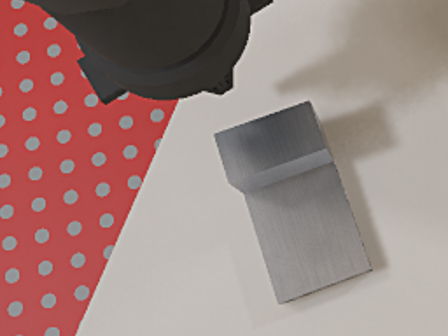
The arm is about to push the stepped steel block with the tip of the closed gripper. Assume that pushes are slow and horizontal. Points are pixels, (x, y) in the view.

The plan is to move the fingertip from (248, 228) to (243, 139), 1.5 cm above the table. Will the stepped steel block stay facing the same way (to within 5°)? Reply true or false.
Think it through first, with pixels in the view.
In the view, it goes mostly up.
The center of mass is at (289, 182).
The push's line passes left of the center of mass.
Pushing up, left of the center of mass, turns it clockwise.
Answer: false
